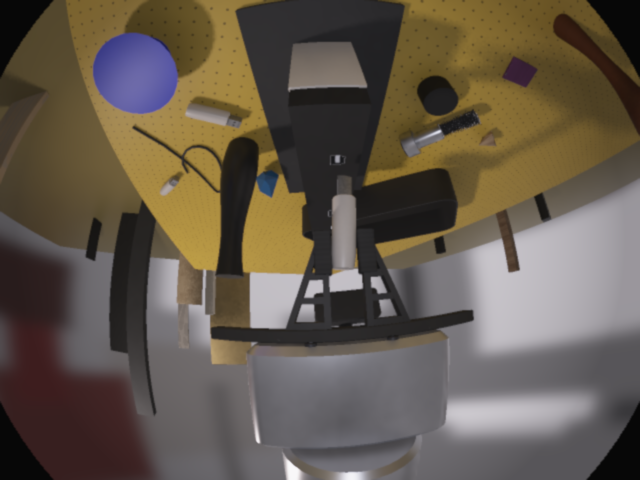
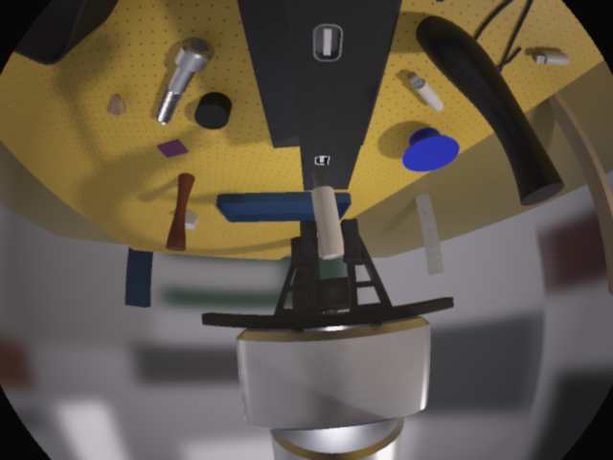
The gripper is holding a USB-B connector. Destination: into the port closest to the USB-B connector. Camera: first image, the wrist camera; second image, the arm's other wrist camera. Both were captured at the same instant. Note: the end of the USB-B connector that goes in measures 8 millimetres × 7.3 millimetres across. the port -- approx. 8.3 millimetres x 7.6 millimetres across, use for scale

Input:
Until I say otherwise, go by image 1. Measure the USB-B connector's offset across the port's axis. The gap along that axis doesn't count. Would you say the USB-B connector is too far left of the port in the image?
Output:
No
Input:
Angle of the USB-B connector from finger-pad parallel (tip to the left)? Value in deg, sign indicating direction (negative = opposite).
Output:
-5
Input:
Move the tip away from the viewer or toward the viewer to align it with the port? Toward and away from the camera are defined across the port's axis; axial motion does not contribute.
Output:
Toward
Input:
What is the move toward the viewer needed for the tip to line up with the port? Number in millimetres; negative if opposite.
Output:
+3
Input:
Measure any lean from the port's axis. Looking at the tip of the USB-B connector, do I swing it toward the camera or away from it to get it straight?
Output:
Away
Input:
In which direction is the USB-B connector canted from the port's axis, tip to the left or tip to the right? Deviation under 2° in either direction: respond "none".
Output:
Right
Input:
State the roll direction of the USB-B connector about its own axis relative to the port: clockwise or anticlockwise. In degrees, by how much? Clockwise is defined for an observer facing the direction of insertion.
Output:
Unclear from this view: probably between 21° clockwise and 7° anticlockwise. I'd look again from closer, or from another side.
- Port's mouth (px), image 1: (337, 160)
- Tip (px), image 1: (344, 179)
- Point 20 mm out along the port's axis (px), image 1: (340, 191)
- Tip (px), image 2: (318, 173)
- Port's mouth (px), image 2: (321, 160)
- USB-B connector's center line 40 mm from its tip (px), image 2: (330, 240)
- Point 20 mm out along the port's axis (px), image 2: (324, 189)
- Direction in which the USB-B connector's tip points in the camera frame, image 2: [-0.12, -0.94, 0.33]
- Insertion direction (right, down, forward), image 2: [-0.04, -0.96, 0.29]
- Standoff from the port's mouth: 11 mm
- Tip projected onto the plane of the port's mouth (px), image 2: (317, 158)
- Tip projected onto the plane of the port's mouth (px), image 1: (342, 162)
